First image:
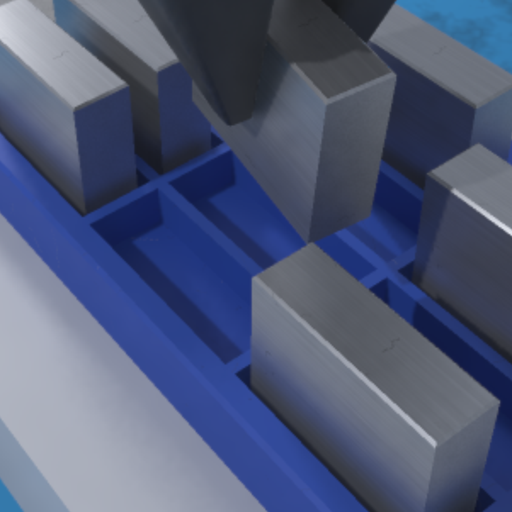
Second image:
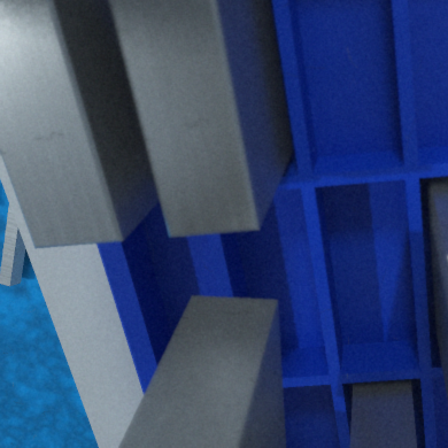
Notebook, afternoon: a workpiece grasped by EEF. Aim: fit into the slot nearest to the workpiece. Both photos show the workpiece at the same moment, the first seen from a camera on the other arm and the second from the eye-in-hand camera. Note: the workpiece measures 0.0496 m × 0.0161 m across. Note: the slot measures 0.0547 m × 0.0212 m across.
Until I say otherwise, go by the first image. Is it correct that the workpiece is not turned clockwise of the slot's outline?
No

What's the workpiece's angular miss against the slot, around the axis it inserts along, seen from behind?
7 degrees clockwise

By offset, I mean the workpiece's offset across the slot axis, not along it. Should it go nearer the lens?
No

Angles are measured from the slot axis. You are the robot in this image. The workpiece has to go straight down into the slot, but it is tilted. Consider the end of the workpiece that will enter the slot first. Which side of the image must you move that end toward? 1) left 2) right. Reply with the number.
2

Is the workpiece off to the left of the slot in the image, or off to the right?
It's off to the right.

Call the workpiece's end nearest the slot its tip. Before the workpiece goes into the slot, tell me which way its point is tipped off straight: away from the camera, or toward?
Away

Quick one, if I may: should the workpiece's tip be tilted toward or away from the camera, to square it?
Toward
